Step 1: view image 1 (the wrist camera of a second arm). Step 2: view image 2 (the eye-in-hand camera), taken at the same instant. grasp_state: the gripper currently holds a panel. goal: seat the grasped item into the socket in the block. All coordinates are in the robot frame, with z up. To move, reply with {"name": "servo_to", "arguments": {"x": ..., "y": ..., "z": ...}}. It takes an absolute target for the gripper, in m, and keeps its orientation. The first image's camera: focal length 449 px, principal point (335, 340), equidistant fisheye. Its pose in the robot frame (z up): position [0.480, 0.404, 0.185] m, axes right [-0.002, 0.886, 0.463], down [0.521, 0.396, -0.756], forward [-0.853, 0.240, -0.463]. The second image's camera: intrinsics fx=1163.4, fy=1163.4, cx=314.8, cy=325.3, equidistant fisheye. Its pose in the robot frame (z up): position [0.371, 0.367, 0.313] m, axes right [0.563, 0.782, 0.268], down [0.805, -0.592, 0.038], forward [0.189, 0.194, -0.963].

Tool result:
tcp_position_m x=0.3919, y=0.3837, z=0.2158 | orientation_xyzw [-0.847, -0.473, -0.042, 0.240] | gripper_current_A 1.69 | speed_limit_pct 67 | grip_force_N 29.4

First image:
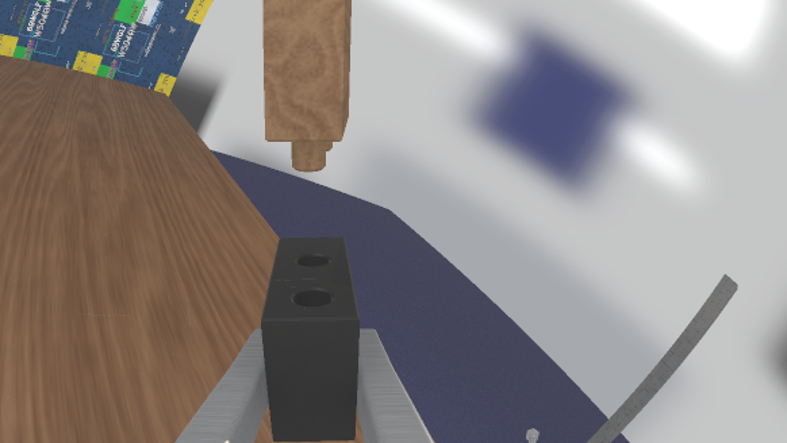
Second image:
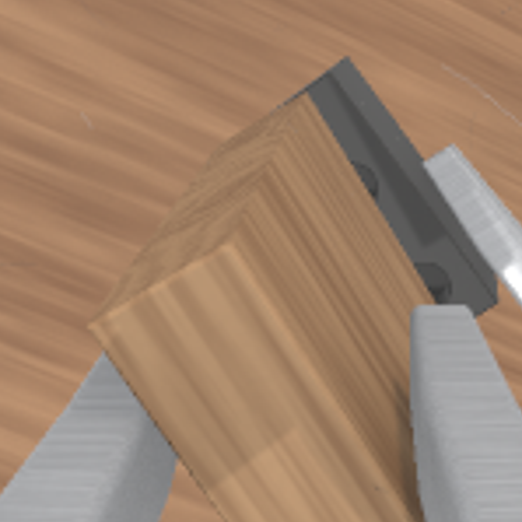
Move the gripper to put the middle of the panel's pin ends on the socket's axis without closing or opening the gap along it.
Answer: {"name": "servo_to", "arguments": {"x": 0.4011, "y": 0.3836, "z": 0.2158}}

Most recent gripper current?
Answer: 1.69 A

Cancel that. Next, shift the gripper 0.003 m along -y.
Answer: {"name": "servo_to", "arguments": {"x": 0.3919, "y": 0.3807, "z": 0.2158}}
